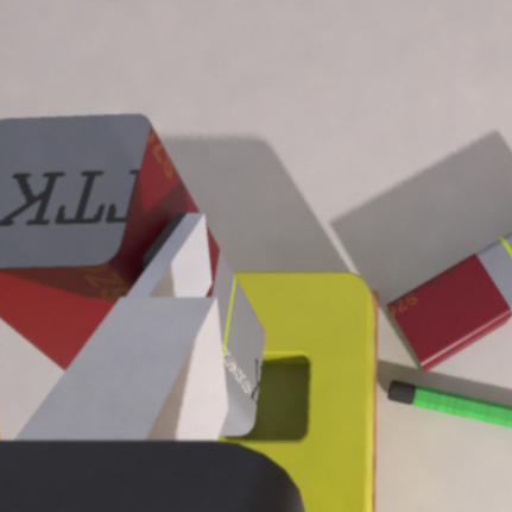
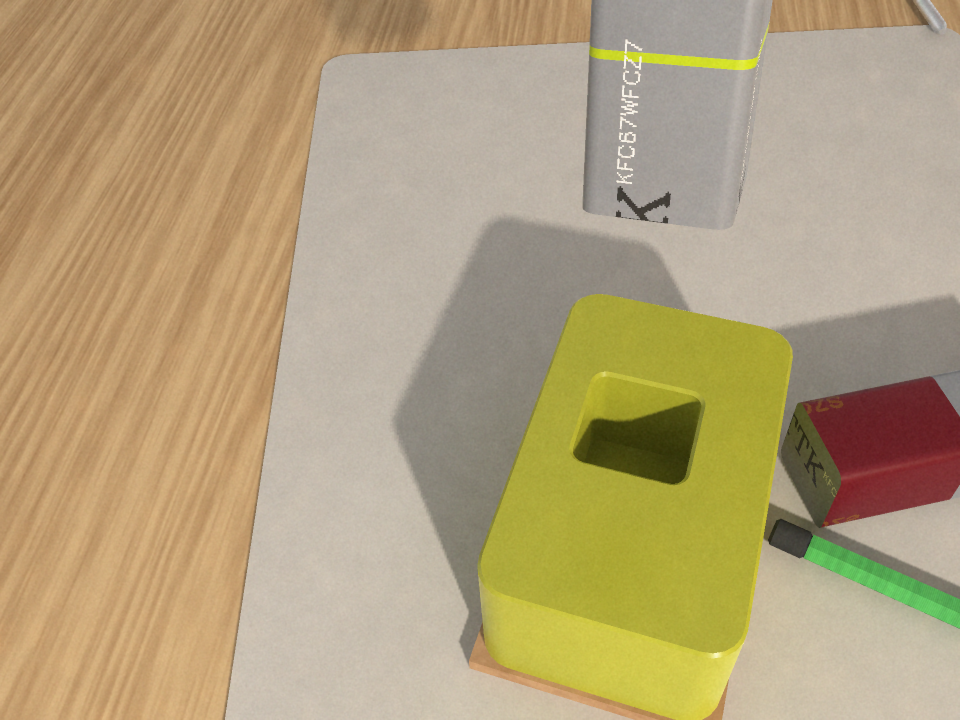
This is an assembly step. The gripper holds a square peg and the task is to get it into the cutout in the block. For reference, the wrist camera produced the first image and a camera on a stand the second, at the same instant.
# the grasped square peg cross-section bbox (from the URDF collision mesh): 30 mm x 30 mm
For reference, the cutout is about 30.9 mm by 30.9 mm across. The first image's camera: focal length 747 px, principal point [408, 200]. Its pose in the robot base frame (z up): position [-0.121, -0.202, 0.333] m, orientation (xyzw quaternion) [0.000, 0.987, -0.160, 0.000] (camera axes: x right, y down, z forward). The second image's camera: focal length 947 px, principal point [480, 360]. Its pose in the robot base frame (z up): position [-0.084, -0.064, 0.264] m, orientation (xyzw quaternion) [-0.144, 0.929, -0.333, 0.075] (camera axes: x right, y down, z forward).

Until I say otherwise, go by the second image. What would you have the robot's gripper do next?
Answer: Tilt the square peg's rear end 2.2° right and 15.7° to the near side, pivoting on its tip. Shift the square peg 1.2 mm right and 0.7 mm to the far side. Then push it straight in.
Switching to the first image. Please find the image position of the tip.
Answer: [203, 378]
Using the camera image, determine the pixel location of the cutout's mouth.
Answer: [266, 396]
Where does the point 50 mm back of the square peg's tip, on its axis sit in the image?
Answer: [131, 290]
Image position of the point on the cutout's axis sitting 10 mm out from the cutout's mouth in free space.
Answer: [261, 394]
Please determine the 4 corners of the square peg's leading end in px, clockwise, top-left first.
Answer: [158, 325], [266, 323], [253, 435], [135, 436]
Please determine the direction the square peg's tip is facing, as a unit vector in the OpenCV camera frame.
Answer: [0.07, 0.56, 0.83]
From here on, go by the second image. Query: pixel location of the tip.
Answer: [666, 191]
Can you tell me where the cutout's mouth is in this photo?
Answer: [638, 425]
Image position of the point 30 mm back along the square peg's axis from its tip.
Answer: [680, 45]
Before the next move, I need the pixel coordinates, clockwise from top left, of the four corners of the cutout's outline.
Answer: [597, 371], [704, 395], [683, 485], [569, 456]
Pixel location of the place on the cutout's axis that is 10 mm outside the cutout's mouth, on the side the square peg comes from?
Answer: [641, 403]
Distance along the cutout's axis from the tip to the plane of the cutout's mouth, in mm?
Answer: 84.0 mm
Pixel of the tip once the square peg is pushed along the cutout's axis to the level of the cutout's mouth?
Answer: [633, 426]
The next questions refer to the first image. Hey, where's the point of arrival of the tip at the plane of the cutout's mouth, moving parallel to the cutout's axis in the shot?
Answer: [263, 398]
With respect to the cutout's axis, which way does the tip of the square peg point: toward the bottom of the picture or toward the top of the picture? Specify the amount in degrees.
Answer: down, 15.4°
